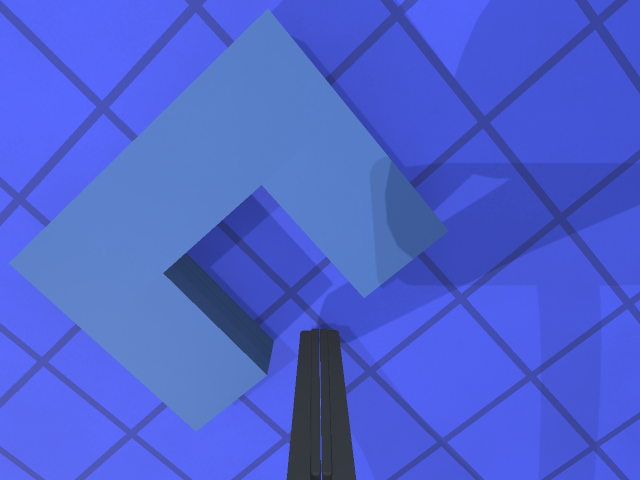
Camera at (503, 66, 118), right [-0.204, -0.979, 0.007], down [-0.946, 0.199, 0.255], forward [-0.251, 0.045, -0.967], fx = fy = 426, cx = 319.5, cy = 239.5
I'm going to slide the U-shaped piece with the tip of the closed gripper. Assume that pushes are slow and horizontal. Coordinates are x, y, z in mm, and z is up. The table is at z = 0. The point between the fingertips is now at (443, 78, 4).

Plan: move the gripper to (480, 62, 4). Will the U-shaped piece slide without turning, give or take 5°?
No.
